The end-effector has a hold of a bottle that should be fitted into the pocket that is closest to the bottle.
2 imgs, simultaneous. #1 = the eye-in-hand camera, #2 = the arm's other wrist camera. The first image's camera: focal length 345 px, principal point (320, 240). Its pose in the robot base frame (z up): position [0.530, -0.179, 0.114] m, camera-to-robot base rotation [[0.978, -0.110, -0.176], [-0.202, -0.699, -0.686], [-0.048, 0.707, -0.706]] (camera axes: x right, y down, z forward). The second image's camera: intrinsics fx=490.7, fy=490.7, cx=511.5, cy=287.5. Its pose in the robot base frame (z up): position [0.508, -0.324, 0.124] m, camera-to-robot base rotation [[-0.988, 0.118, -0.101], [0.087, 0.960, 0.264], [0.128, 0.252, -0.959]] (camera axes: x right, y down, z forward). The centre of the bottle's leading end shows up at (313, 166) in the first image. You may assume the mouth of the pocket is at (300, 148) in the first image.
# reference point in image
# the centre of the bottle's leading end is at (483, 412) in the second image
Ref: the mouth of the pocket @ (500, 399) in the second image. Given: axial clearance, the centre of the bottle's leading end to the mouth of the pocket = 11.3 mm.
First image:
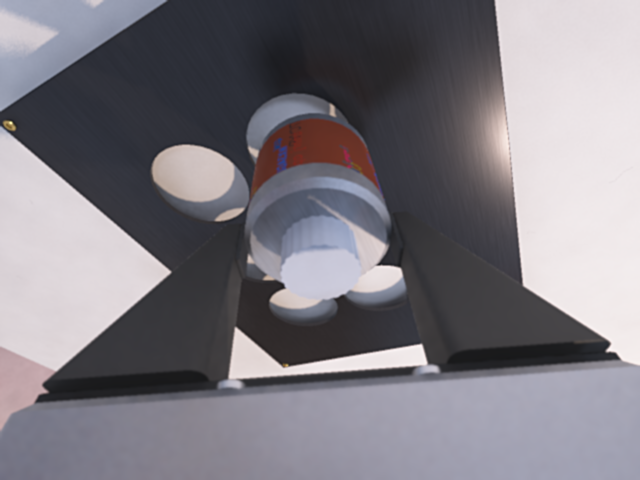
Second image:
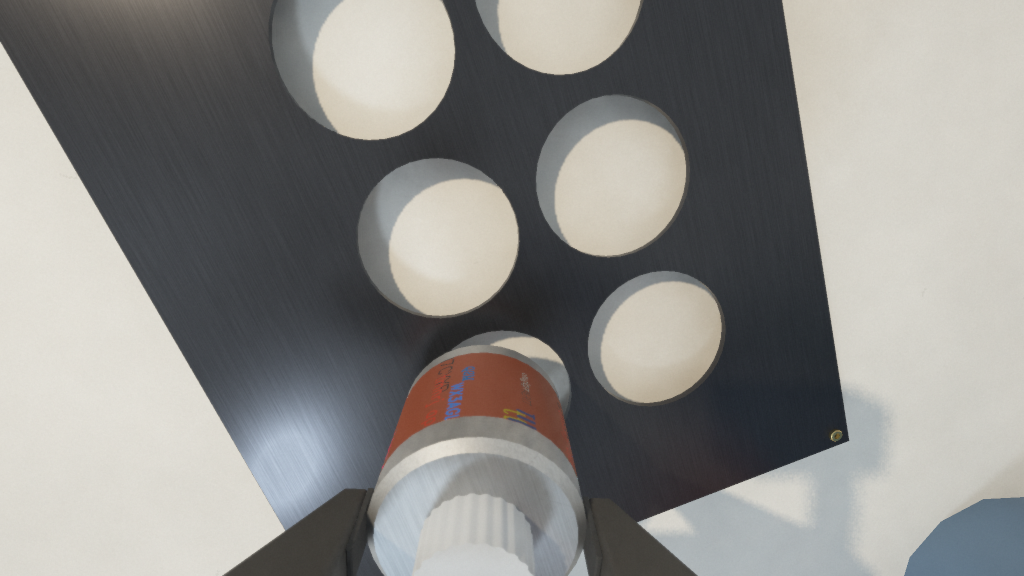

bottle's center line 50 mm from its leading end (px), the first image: (319, 252)
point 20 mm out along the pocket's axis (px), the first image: (295, 175)
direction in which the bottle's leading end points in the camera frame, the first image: [-0.05, -0.67, 0.74]
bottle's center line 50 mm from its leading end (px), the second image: (475, 552)
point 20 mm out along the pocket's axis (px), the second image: (507, 433)
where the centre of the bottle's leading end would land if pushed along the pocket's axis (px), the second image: (481, 394)
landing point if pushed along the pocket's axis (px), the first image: (314, 151)

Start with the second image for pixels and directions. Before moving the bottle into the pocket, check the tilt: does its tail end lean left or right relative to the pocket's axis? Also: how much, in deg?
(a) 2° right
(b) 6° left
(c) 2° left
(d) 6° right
b

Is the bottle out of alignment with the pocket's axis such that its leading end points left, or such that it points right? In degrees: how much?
right, 6°

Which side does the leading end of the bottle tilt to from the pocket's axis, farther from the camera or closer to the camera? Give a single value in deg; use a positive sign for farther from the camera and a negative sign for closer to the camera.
-2

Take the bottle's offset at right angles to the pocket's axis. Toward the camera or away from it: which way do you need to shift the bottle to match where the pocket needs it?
Away

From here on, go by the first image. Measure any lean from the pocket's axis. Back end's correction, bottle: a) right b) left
b

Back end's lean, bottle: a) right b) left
a
